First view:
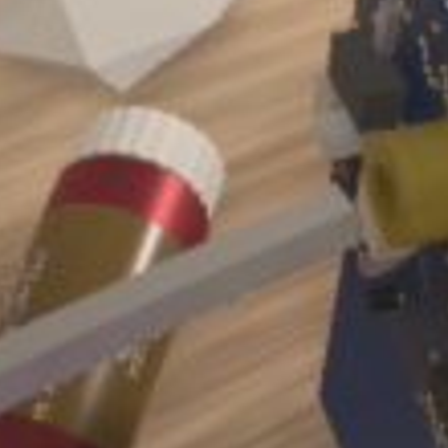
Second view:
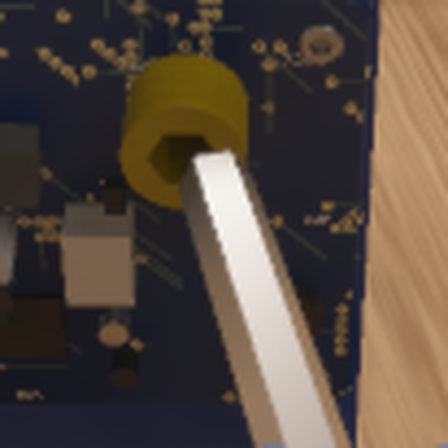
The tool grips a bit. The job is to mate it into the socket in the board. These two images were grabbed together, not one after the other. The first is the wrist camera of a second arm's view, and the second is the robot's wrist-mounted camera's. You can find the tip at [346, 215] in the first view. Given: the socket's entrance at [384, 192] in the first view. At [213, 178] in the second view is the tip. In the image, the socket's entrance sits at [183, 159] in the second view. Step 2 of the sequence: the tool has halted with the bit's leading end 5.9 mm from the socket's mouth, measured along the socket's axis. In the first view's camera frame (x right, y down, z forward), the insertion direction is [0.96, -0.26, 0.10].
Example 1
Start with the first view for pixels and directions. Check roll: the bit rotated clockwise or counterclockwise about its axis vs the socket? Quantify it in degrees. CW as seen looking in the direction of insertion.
counterclockwise, 3°
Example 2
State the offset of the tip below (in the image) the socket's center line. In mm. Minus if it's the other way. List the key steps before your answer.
Tip at [346, 215], socket at [384, 192]
Gap along the axis ≈ 5.9 mm
Pushed straight in, it lands at [398, 203]
Its miss has a component of 13.6 px down in the image
Scale that way ≈ 9.39 px/mm
Offset = 13.6 / 9.39 = 1.4 mm
=> 1.4
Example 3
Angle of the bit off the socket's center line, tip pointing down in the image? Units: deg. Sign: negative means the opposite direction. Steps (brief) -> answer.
Tip at [346, 215]
30 mm back along its center line: [88, 333]
If it were straight, that would be at [65, 284]
The difference has a component of 51.8 px down in the image
At about 10.12 px/mm, that's 51.8 / 10.12 = 5.1 mm
Its back end leans asin(5.1 / 30) = 10° that way, so its tip points up in the image
=> -10
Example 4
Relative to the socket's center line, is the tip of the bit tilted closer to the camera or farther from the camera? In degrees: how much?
farther, 8°
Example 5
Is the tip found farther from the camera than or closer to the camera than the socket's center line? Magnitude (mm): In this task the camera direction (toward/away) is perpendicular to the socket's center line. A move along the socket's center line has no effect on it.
closer, 3.6 mm
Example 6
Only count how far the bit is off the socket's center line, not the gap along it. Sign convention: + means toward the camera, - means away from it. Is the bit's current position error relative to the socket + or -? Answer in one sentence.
The error is +.
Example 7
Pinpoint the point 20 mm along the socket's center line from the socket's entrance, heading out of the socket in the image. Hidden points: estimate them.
[207, 234]
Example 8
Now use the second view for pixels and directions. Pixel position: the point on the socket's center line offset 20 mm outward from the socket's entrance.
[174, 291]
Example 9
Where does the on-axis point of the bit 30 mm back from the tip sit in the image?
[283, 388]
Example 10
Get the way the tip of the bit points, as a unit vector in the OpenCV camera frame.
[-0.29, -0.55, 0.78]
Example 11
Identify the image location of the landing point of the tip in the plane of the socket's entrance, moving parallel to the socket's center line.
[215, 142]
